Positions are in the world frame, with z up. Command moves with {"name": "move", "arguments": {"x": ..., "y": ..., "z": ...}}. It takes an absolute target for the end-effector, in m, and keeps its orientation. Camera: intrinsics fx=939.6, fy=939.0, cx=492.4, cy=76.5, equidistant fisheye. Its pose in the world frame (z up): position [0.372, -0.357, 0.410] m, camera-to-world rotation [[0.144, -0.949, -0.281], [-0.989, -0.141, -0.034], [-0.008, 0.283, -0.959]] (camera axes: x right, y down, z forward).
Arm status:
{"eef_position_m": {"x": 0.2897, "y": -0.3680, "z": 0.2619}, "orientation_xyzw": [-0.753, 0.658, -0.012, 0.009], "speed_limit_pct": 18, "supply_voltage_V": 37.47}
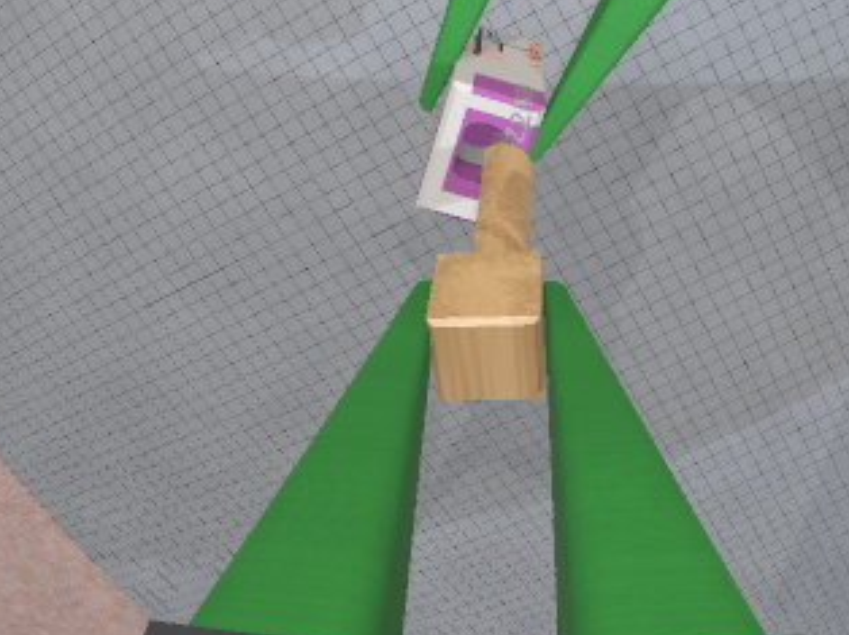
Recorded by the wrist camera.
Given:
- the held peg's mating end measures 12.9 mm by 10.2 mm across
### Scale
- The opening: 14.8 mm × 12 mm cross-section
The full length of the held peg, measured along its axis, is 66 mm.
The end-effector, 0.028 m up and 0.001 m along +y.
{"name": "move", "arguments": {"x": 0.2897, "y": -0.3670, "z": 0.2899}}

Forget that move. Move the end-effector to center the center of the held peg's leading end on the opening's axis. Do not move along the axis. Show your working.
Now at {"x": 0.2897, "y": -0.3680, "z": 0.2619}
Move by {"x": 0.0013, "y": 0.0058, "z": 0.0000}
x: 0.2897 + 0.0013 = 0.2910
y: -0.3680 + 0.0058 = -0.3622
z: 0.2619 + 0.0000 = 0.2619
Answer: {"name": "move", "arguments": {"x": 0.2910, "y": -0.3622, "z": 0.2619}}

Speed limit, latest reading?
18%
